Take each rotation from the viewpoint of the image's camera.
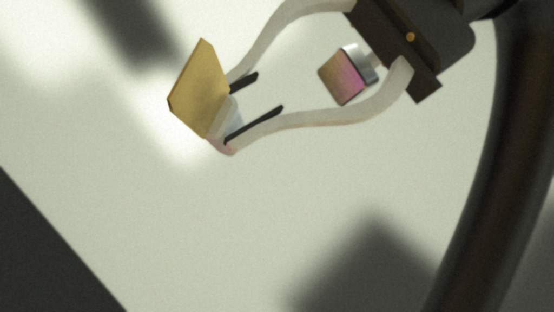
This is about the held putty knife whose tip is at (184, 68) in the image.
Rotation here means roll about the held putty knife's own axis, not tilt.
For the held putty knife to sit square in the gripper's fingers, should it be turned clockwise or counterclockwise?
Clockwise
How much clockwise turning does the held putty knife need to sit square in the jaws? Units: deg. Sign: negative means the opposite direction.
28
